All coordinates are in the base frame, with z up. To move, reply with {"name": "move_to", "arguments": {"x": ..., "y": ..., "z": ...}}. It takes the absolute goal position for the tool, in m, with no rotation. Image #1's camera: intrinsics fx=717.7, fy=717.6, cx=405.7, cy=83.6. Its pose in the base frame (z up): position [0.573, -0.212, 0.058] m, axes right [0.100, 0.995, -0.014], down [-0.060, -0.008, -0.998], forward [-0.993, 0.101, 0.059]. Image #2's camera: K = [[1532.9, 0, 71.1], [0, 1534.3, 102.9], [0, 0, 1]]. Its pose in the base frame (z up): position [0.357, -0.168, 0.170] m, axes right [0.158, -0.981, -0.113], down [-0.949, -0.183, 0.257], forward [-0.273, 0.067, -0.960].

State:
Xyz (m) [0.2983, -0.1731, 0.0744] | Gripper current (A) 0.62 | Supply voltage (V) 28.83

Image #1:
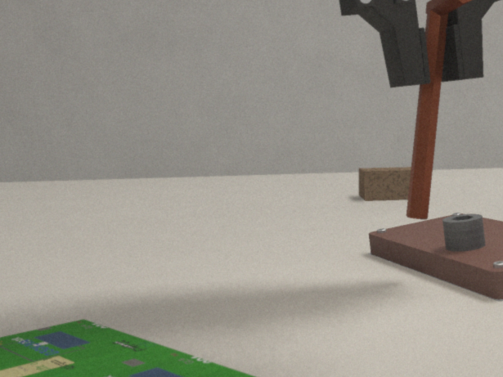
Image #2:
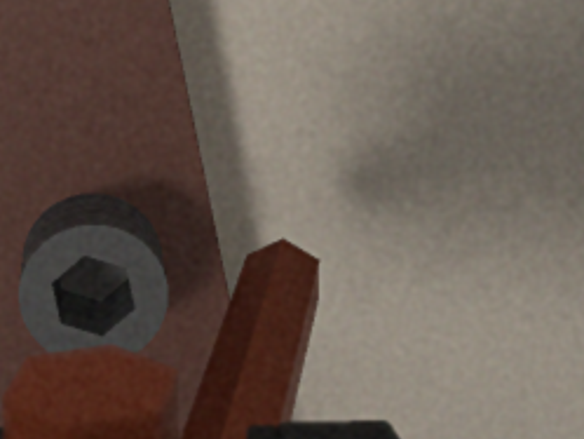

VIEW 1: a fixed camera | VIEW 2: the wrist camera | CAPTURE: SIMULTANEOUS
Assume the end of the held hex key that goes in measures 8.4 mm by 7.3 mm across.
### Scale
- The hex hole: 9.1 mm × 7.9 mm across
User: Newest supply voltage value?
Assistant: 28.83 V
